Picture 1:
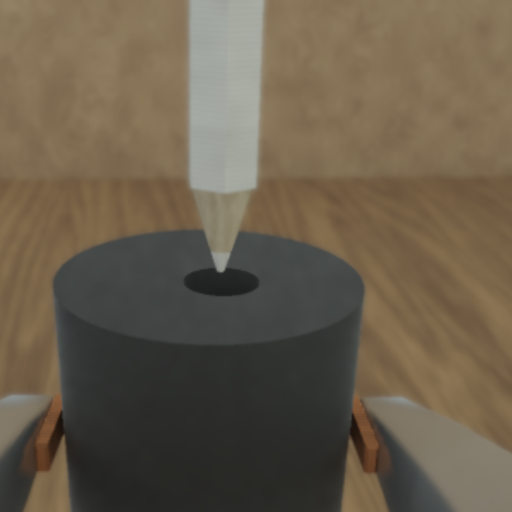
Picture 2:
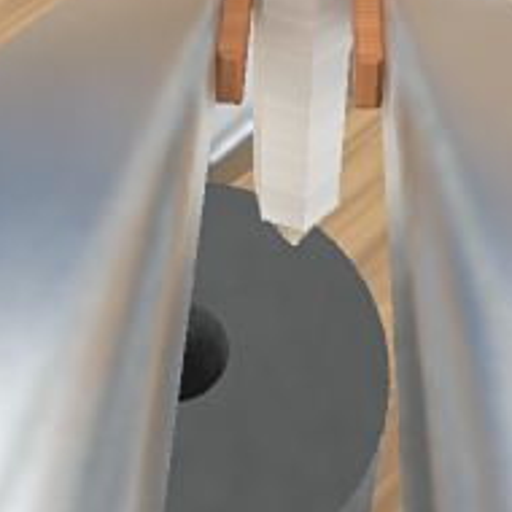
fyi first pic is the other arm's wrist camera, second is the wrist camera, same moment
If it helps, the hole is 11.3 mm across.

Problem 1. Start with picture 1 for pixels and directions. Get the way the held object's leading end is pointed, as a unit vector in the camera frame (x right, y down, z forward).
[-0.02, 0.87, 0.49]

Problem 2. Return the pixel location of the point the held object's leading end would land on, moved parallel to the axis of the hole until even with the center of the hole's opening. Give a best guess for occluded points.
(219, 324)

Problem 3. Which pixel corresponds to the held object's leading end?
(220, 270)

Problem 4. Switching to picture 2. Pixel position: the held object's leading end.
(293, 241)

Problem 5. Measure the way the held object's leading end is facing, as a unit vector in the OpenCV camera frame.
[-0.05, 0.61, 0.79]

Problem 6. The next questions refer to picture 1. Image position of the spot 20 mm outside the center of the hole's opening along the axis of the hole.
(224, 141)

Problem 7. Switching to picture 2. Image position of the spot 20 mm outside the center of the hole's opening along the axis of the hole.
(168, 268)

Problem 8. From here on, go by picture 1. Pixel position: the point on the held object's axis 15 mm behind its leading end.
(222, 149)

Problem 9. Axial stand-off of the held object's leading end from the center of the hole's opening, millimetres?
7.5 mm

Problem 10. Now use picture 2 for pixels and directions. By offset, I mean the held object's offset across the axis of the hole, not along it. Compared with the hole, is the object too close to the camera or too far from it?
Too far

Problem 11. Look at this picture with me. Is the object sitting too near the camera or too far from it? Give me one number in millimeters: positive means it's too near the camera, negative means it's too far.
-8.6 mm

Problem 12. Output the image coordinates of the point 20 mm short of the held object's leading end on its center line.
(297, 149)

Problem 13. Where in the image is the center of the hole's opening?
(176, 351)

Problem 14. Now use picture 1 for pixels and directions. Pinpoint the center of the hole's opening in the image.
(221, 281)

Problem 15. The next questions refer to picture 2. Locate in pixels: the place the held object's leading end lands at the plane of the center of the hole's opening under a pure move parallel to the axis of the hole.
(292, 272)
